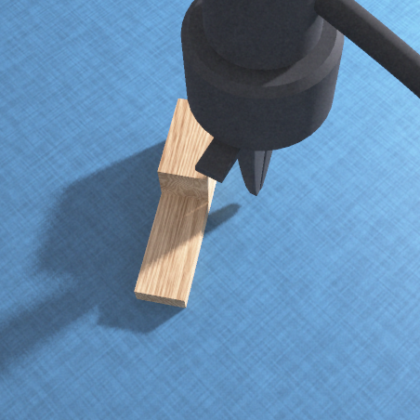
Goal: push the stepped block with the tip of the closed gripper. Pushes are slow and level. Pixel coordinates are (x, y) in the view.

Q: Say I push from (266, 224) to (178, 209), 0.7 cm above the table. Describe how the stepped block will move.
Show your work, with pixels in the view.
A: In the view, it goes mostly left.
The center of mass is at (188, 180). Projected to the push's height, it's at (189, 187).
The push's line passes below the center of mass.
Pushing left, below the center of mass, turns it clockwise.
Answer: It slides, and turns clockwise by about 25° (seen from above).
